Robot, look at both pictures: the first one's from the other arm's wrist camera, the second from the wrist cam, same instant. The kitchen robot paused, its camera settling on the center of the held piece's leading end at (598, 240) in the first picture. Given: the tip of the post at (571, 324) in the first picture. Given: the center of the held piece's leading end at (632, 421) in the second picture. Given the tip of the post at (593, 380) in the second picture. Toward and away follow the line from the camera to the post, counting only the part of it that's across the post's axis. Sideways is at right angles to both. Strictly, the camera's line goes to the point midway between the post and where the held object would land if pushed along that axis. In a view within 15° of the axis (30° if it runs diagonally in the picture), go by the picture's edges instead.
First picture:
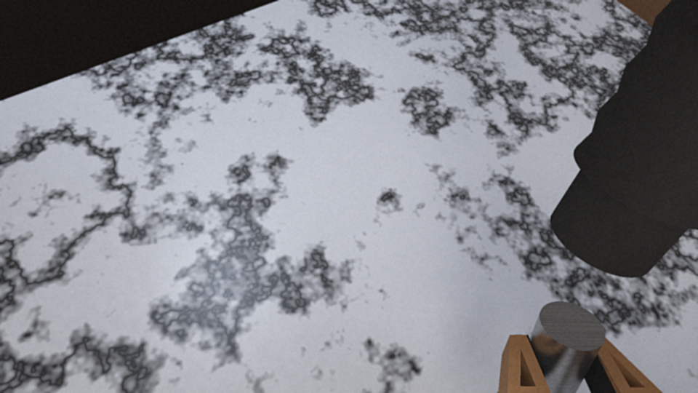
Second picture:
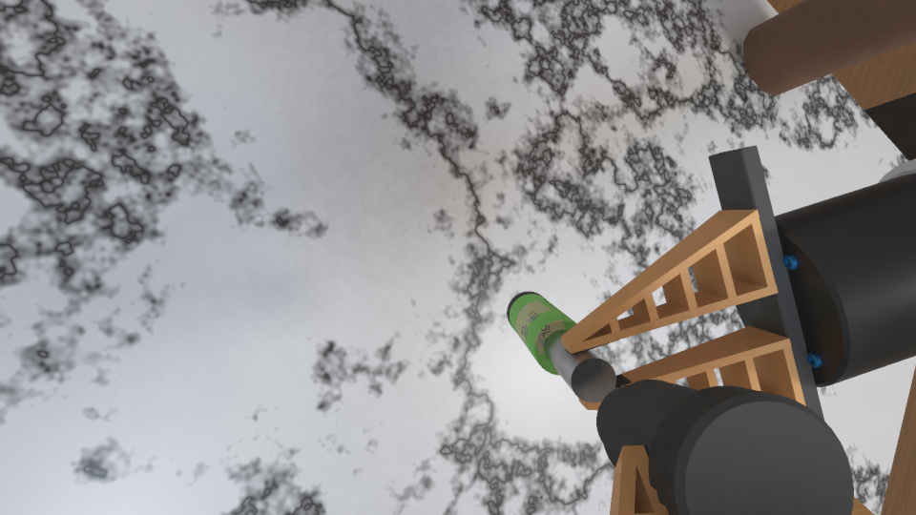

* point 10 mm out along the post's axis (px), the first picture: (585, 295)
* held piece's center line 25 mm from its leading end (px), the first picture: (680, 133)
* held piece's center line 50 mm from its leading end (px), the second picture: (723, 466)
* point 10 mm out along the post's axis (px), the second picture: (603, 390)
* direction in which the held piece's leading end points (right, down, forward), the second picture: [-0.05, 0.11, 0.99]
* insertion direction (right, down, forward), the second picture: [-0.05, -0.08, 1.00]
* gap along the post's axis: 27.8 mm
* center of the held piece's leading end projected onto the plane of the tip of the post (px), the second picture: (602, 390)
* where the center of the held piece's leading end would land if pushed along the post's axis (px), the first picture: (558, 330)
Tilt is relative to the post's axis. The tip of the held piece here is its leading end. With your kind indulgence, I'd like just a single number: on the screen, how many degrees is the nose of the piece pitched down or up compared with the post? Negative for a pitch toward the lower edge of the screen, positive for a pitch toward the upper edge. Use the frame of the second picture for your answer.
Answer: -11°
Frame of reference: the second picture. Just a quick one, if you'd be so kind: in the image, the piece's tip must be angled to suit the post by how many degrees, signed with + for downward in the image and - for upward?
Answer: -11°
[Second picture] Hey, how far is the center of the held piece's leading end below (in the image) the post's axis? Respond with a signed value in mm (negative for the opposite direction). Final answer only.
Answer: 3.3
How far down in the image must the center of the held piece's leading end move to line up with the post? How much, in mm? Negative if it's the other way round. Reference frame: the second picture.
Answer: -3.3
